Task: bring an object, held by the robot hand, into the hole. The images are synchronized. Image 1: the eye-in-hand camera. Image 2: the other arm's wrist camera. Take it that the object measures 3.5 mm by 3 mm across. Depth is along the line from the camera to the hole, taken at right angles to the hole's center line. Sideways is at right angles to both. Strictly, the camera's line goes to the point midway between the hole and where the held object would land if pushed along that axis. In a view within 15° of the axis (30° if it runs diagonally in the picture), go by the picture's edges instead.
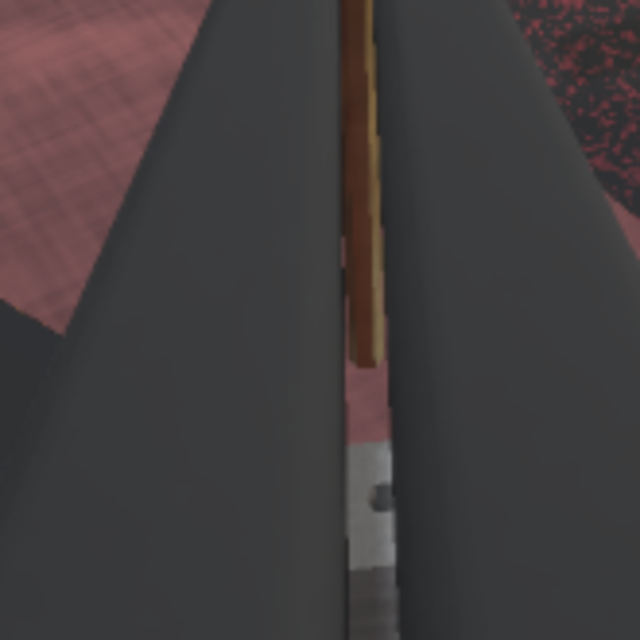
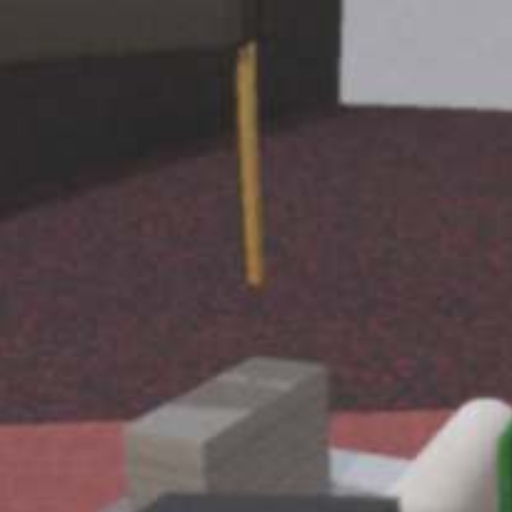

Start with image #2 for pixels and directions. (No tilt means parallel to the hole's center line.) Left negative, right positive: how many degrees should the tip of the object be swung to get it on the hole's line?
-3°
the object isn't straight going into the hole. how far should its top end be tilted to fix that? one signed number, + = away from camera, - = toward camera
+4°
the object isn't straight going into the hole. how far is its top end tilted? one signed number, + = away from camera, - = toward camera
-4°
